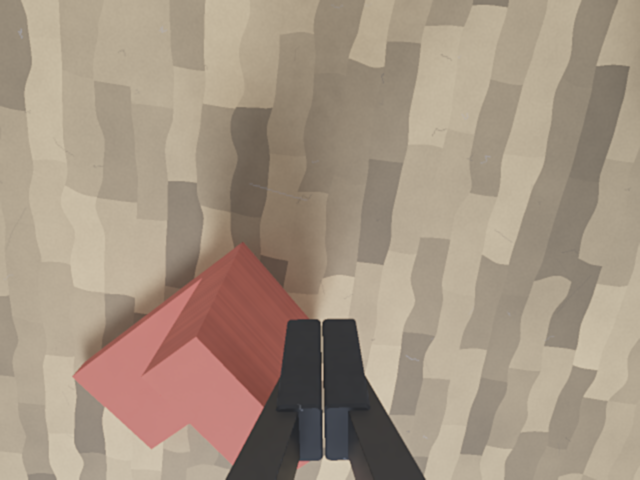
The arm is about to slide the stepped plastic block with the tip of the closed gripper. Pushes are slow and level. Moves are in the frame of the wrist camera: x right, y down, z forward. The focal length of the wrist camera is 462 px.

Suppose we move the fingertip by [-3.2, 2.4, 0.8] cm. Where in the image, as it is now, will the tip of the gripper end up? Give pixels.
[203, 424]

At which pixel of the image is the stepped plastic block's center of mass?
[221, 351]

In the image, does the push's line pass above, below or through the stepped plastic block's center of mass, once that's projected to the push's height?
Through it

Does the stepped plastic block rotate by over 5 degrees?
No.

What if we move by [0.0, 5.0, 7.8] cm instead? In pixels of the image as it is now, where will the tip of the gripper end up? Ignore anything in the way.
[321, 418]

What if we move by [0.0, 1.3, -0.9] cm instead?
[322, 403]

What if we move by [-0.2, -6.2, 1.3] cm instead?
[314, 111]

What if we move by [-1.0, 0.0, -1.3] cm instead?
[277, 353]

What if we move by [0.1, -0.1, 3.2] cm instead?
[324, 316]
